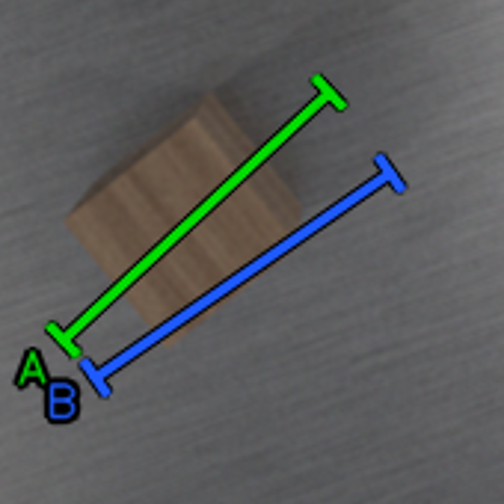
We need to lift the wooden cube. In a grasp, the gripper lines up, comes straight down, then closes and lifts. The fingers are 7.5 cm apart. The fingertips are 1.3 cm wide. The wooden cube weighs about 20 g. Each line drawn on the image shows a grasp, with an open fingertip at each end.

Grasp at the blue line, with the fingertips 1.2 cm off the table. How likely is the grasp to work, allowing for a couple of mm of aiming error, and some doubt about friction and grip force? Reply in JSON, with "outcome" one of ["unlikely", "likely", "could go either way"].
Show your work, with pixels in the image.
Open fingertips: (95, 377) and (390, 173)
Way in: clear.
The fingers overlap it by 2.0 cm from their tips.
Width at the pads: 3.1 cm
Once gripped, the pads press on it head-on.
Weight: about 20 g
Center of mass: (189, 213), 1.5 cm horizontally from the middle of where it's gripped
The pads can hold that.
Answer: {"outcome": "likely"}
